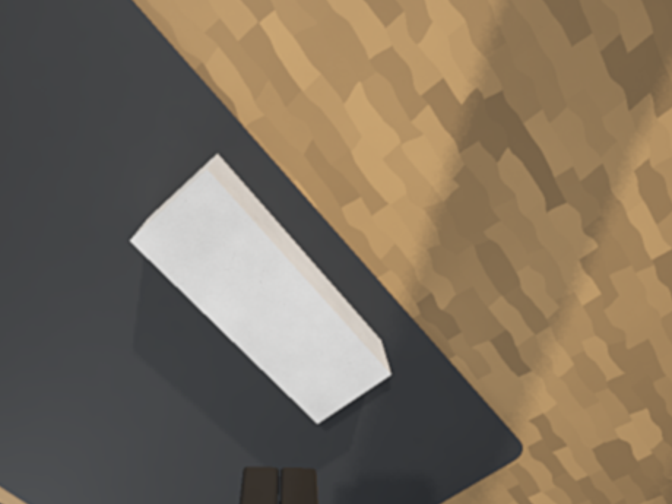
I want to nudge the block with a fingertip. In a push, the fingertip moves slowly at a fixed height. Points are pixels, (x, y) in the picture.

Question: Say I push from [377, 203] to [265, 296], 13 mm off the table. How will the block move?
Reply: It slides along with almost no turn.
